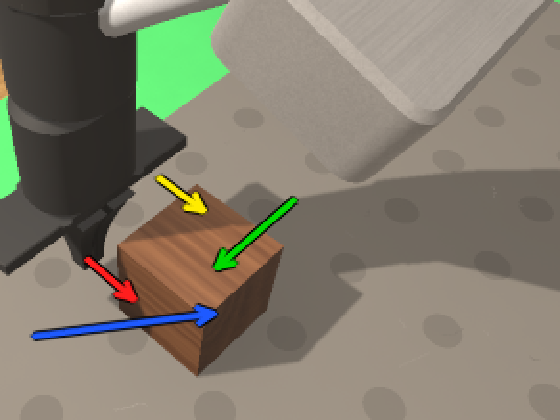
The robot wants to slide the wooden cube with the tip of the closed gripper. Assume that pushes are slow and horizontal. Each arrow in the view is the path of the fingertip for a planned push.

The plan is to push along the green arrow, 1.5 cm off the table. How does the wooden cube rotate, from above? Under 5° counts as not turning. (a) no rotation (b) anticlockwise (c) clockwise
a
